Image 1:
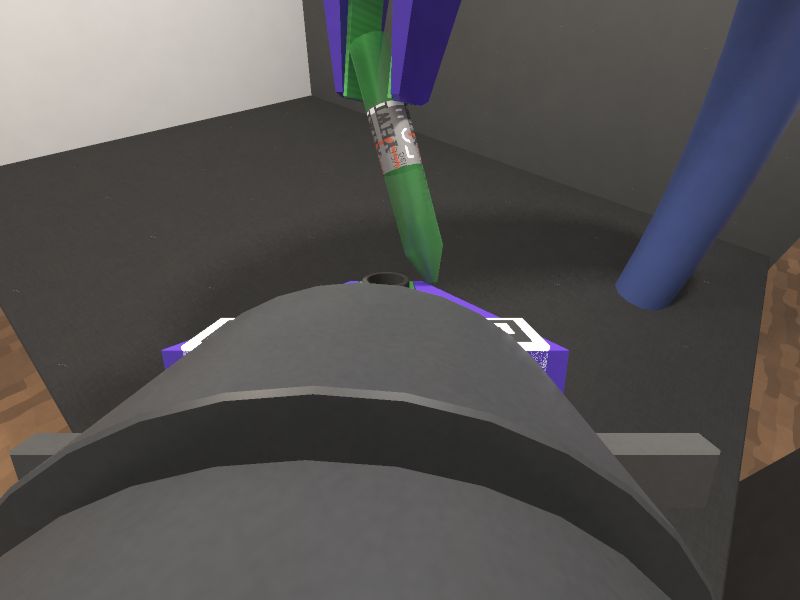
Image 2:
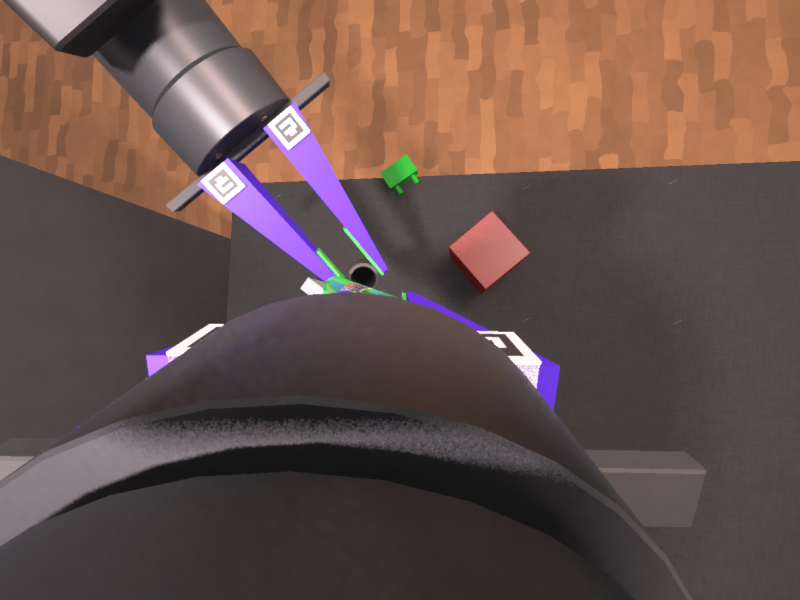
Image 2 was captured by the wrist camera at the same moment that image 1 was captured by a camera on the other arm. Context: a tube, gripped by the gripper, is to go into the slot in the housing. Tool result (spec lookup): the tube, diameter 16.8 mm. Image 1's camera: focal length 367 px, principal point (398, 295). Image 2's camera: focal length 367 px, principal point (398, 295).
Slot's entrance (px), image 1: (385, 279)
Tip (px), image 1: (432, 282)
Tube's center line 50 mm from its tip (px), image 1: (402, 168)
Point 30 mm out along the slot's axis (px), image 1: (384, 215)
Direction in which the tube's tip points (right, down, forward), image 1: [0.27, 0.95, 0.17]
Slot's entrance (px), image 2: (363, 278)
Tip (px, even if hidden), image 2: (329, 286)
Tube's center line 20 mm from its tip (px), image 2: (337, 290)
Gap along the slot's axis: 2.3 mm
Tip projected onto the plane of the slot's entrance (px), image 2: (329, 285)
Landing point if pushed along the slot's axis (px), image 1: (432, 287)
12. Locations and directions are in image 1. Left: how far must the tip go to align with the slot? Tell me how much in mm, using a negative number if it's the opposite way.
21.4
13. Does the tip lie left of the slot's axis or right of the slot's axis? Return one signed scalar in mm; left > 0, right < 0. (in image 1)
-21.4
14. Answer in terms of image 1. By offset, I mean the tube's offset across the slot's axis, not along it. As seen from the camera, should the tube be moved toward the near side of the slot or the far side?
far
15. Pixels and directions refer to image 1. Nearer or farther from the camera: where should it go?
farther
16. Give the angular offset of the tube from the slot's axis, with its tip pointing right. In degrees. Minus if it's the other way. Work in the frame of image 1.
16
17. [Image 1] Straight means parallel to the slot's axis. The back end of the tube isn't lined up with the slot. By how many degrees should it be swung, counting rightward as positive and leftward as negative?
+16°
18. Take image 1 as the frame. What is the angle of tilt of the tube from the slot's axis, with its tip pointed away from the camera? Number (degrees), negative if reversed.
-12
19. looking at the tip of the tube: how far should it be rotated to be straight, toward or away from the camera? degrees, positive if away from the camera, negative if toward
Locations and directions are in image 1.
+12°
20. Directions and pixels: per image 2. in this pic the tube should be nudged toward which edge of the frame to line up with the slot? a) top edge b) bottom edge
a
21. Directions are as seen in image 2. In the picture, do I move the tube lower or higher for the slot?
Move it higher in the picture.
